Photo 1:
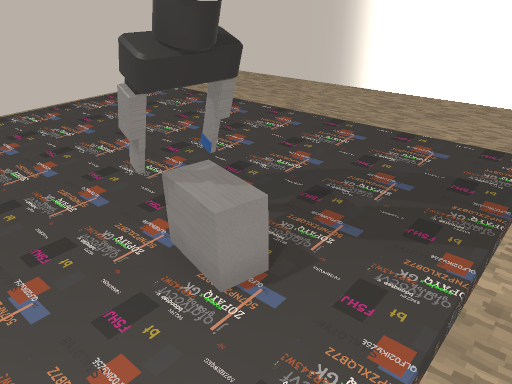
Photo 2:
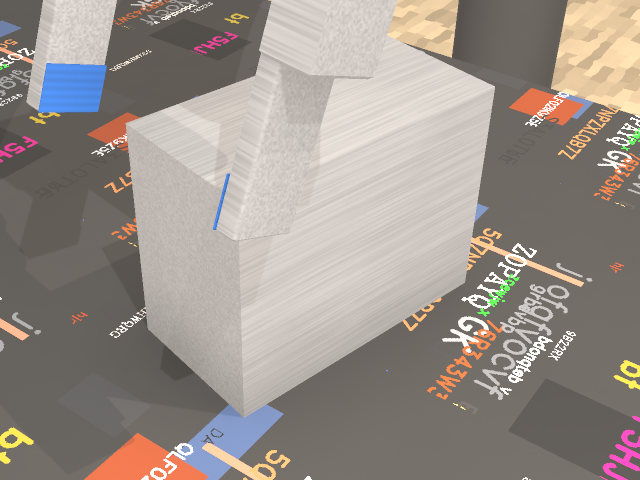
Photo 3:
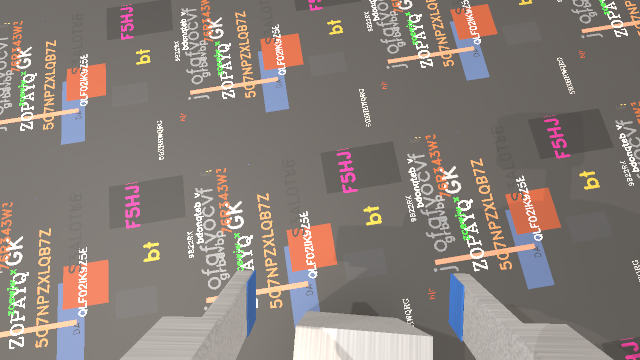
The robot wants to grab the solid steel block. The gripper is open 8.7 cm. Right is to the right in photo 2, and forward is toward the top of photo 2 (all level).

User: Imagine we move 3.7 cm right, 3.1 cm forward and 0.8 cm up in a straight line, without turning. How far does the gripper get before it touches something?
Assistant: All the way
